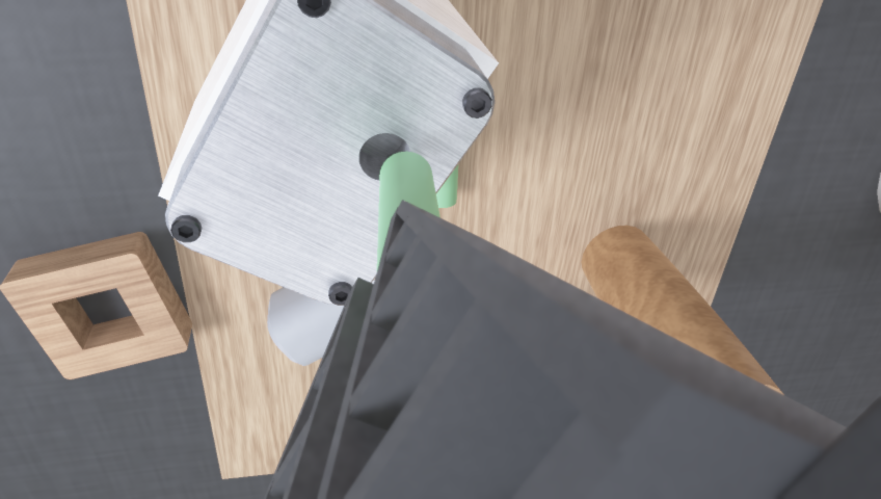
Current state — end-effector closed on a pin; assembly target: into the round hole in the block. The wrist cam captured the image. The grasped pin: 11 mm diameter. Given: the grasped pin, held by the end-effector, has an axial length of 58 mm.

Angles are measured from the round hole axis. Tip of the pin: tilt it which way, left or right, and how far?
4° to the left
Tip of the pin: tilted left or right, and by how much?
Right by 4°
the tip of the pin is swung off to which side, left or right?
right
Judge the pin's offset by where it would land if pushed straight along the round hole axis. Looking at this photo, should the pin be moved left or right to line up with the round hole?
It should be moved left.
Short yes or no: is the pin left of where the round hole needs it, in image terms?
No
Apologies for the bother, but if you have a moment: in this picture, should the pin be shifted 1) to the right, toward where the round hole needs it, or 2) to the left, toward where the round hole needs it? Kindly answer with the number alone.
2
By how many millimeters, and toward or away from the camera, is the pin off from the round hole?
2.0 mm away from the camera.
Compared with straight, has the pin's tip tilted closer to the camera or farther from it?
Farther from the camera.
